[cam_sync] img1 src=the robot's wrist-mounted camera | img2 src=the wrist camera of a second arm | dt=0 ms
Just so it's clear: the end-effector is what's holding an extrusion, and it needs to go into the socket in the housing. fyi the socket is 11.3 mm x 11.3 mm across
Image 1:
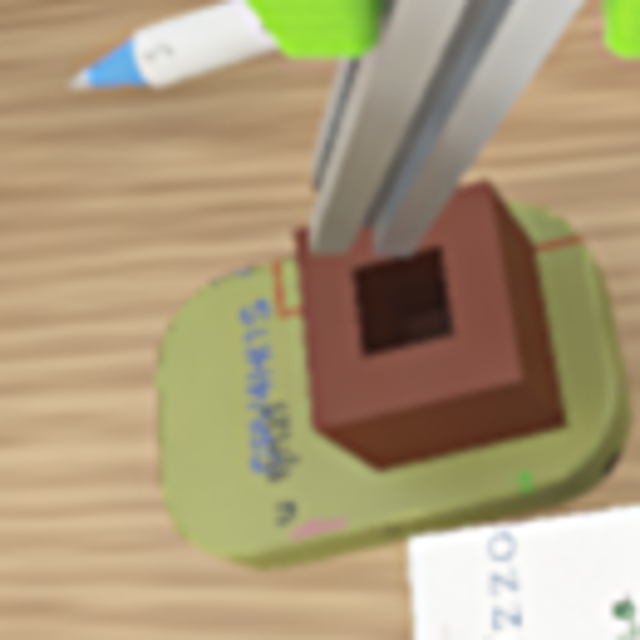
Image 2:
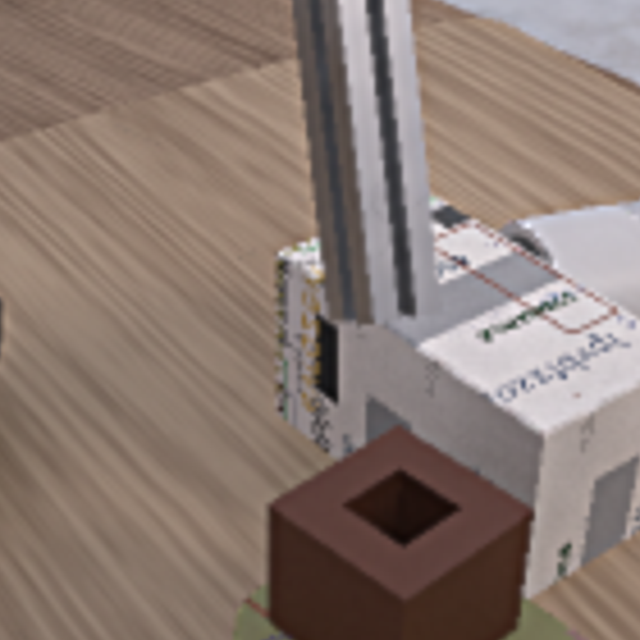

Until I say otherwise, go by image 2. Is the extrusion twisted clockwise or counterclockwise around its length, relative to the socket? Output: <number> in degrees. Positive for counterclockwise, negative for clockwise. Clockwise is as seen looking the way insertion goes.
-9.5
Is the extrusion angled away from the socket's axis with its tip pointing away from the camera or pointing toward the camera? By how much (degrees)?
26.5 degrees toward
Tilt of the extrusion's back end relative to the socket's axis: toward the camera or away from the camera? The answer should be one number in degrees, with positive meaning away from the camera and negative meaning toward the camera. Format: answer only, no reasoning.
26.5
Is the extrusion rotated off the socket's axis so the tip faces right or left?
Right
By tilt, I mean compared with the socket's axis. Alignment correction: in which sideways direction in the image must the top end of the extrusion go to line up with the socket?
Right
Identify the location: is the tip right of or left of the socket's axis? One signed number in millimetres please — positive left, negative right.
4
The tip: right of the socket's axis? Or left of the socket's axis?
Left
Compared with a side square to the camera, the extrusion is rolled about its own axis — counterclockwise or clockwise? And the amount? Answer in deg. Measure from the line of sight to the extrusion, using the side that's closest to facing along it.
35.0 degrees counterclockwise
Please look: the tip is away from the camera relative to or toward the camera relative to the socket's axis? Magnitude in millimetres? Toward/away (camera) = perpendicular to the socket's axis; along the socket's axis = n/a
4 mm away
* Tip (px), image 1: (361, 205)
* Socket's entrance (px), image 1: (402, 301)
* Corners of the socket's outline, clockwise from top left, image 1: (351, 268), (441, 244), (454, 335), (361, 358)
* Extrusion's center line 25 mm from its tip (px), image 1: (390, 140)
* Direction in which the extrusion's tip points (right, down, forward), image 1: [-0.18, 0.32, 0.93]
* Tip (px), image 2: (384, 316)
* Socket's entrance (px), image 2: (401, 506)
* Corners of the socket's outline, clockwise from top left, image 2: (341, 505), (400, 468), (462, 508), (403, 547)
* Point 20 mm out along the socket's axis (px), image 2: (409, 384)
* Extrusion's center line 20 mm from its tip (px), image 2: (366, 155)
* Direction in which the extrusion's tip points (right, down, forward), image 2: [0.11, 0.94, 0.32]
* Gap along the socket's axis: 27 mm
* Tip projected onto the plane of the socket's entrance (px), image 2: (375, 487)
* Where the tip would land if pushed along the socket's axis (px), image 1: (443, 292)
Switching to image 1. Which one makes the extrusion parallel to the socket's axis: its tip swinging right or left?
Right
